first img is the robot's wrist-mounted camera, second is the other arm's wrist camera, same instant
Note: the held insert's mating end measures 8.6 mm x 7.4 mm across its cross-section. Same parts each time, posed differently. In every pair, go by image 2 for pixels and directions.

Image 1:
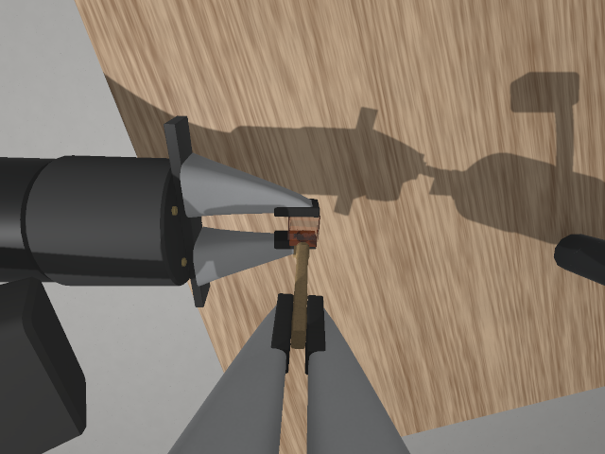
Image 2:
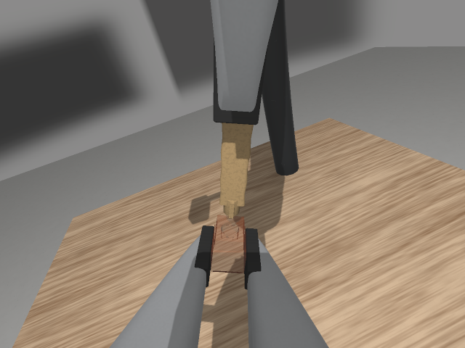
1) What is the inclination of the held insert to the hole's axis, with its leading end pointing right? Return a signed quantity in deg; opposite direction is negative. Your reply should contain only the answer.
0
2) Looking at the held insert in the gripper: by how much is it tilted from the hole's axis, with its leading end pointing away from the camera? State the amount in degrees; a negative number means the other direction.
0
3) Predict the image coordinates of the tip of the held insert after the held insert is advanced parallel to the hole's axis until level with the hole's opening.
[230, 227]

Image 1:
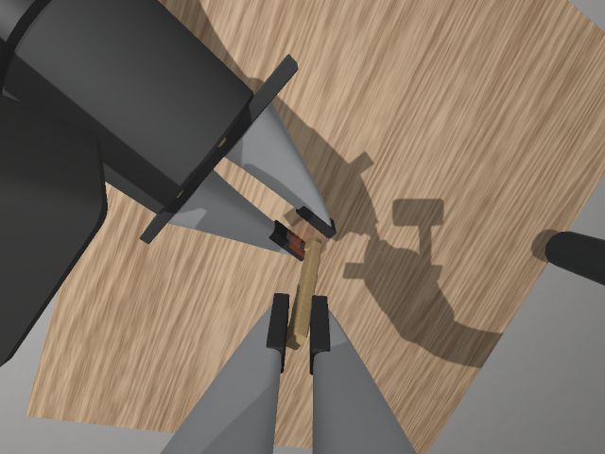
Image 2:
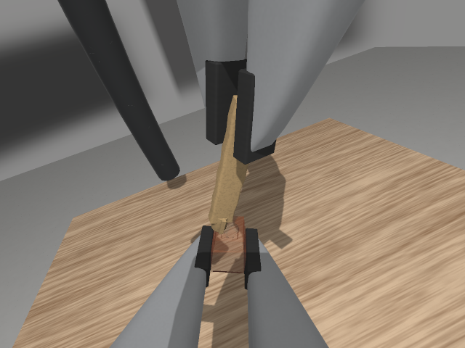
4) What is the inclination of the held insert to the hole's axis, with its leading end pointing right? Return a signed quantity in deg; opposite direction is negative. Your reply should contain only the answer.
-8
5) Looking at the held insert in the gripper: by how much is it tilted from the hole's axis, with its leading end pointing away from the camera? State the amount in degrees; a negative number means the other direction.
2
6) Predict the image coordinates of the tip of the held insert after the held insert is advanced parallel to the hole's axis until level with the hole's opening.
[218, 227]
